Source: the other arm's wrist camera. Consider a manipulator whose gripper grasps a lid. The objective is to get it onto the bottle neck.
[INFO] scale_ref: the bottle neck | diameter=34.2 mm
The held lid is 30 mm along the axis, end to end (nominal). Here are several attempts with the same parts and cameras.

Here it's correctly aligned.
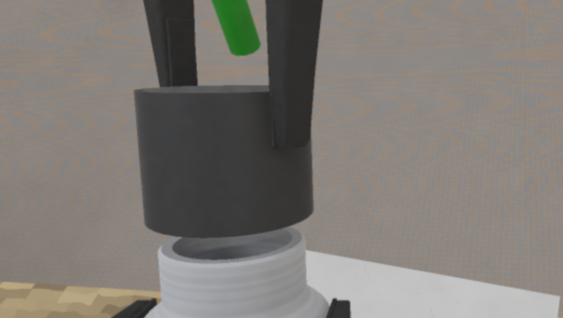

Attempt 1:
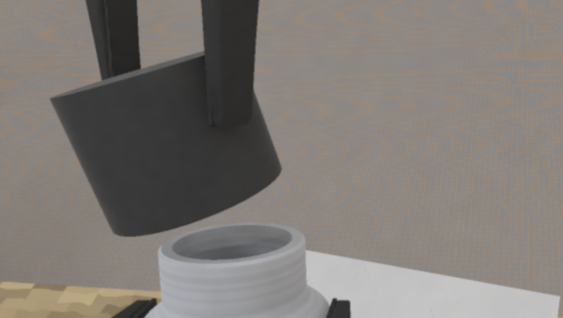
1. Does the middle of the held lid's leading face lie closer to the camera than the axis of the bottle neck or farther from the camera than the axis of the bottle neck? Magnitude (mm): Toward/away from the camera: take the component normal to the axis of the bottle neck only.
4 mm closer

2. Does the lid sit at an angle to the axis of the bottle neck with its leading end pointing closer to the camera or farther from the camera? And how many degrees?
2° farther

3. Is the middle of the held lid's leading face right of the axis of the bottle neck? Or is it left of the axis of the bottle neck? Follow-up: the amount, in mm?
7 mm left
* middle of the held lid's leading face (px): [200, 196]
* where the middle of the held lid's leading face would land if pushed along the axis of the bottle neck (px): [203, 248]
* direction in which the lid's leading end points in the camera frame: [0.26, 0.92, 0.29]

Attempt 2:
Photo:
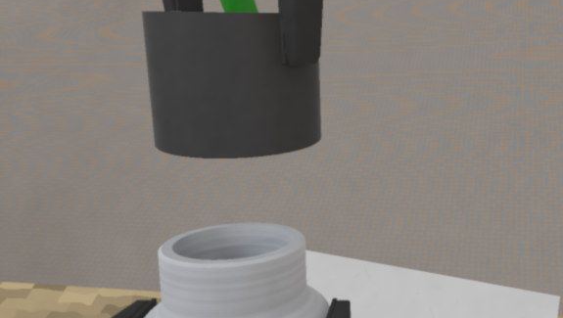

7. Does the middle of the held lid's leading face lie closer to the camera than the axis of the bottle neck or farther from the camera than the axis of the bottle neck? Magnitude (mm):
4 mm farther

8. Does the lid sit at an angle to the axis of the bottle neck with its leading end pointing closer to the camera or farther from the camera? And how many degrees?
4° farther

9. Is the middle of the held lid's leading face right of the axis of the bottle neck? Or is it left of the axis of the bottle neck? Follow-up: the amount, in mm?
3 mm right
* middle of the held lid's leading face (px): [241, 140]
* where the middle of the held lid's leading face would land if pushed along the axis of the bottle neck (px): [246, 235]
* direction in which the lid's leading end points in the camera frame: [-0.01, 0.97, 0.24]
